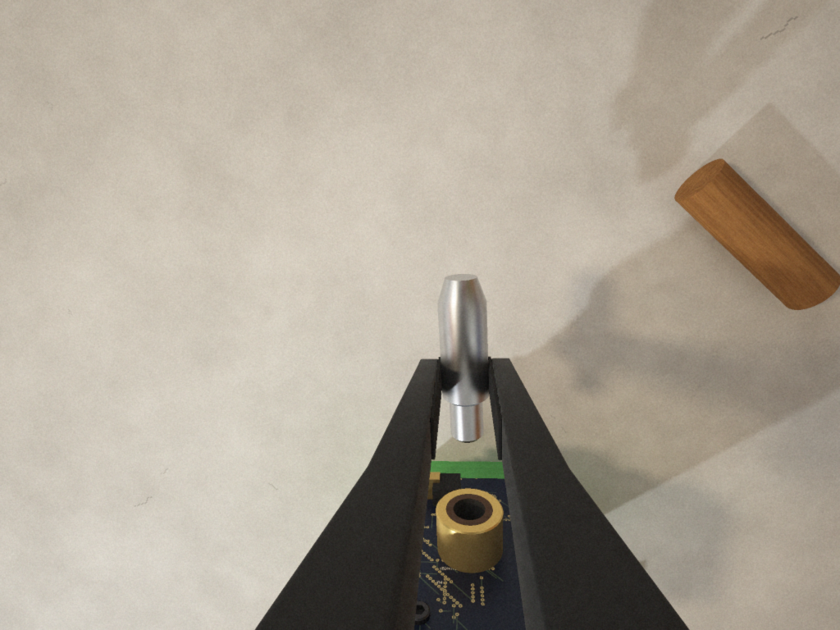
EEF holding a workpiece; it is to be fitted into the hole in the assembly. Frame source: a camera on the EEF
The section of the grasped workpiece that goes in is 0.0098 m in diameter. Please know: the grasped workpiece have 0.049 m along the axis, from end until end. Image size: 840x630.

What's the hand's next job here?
Shift the workpiece 3.7 mm further from the camera. Then guide it straight in.
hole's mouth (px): (469, 509)
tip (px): (467, 436)
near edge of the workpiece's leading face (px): (467, 442)
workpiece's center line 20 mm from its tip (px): (464, 375)
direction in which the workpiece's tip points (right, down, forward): [0.06, 0.96, 0.28]
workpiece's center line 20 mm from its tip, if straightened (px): (466, 375)
